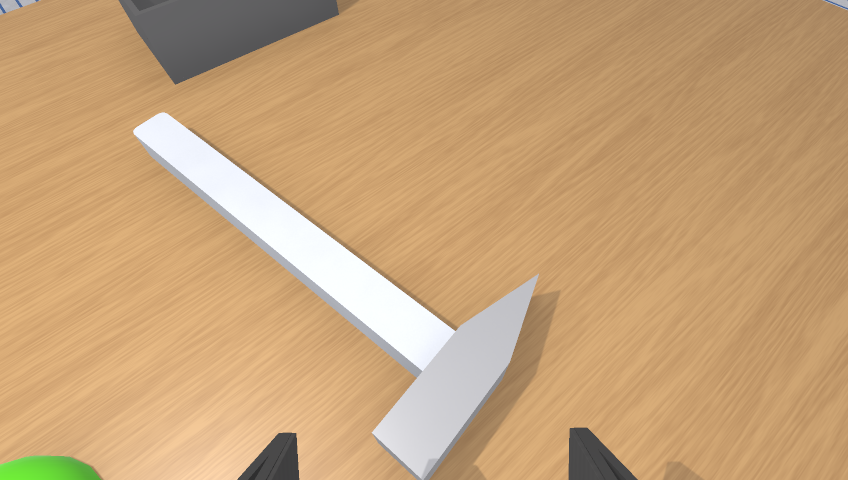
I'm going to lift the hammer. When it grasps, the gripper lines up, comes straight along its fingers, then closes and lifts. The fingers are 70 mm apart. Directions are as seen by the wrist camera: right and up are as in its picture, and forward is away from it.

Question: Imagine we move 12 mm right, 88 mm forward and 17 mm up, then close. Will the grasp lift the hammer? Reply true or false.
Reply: false

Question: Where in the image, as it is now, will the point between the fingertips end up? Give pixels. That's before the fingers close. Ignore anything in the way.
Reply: (455, 327)

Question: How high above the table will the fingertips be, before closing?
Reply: 24 mm
